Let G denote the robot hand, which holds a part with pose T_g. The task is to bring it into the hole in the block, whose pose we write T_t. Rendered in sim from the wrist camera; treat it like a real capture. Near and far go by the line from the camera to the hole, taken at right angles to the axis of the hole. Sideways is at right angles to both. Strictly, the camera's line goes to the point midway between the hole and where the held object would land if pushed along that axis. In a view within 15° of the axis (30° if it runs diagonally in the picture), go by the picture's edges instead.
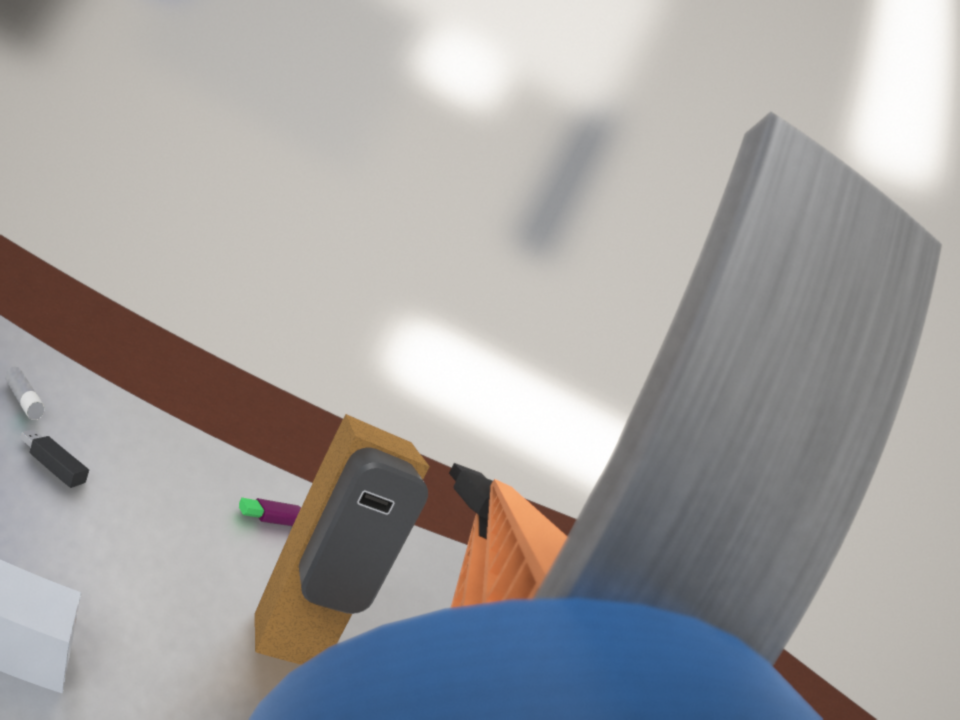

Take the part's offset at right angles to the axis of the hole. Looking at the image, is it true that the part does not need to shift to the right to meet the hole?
Yes
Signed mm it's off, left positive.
-33.7 mm
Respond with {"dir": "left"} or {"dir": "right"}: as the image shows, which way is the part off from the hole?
{"dir": "right"}
